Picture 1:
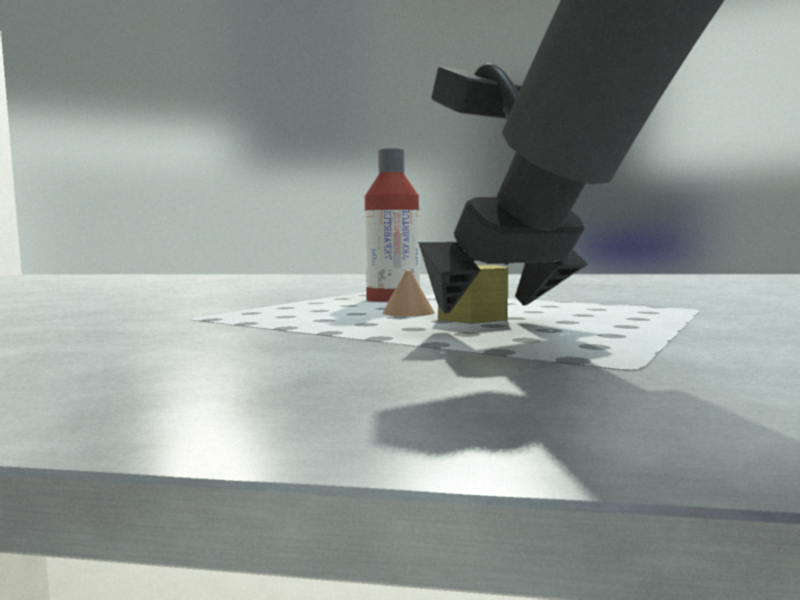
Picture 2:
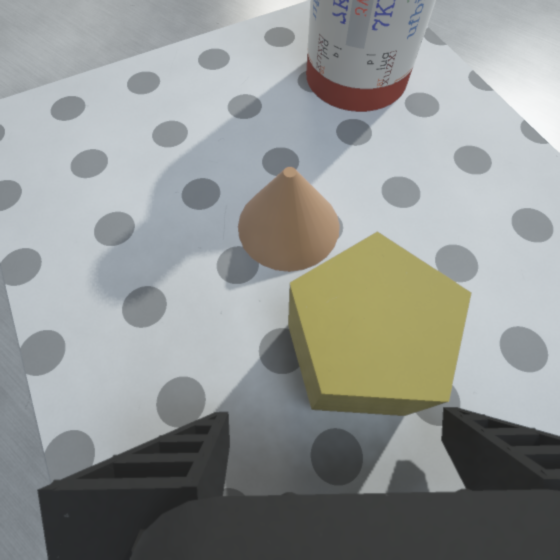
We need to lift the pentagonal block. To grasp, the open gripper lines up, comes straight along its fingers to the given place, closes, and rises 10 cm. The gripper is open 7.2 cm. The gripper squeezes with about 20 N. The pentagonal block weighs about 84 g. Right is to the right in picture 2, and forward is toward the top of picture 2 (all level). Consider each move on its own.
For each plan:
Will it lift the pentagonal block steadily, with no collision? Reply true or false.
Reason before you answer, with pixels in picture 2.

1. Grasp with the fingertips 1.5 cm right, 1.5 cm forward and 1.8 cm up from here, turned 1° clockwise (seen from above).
Open fingertips: (274, 373) and (505, 371)
Their height above the table: 3.4 cm
Way in: clear.
The fingers overlap it by 1.3 cm from their tips.
Width at the pads: 4.4 cm
Once gripped, the pads press on it about 20° from head-on.
Weight: about 84 g
Center of mass: (367, 335)
The pads can hold that.
Answer: true

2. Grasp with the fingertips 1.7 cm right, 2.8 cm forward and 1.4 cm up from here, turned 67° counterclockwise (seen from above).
Open fingertips: (356, 443) and (413, 247)
Their height above the table: 3.0 cm
Way in: clear.
The fingers overlap it by 2.0 cm from their tips.
Width at the pads: 5.0 cm
Once gripped, the pads press on it about 20° from head-on.
Weight: about 84 g
Center of mass: (367, 335)
The pads can hold that.
Answer: true

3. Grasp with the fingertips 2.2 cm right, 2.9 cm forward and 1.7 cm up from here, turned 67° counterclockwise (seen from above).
Open fingertips: (373, 439) and (427, 241)
Their height above the table: 3.3 cm
Way in: clear.
The fingers overlap it by 1.7 cm from their tips.
Width at the pads: 4.7 cm
Once gripped, the pads press on it about 20° from head-on.
Weight: about 84 g
Center of mass: (367, 335)
The pads can hold that.
Answer: true
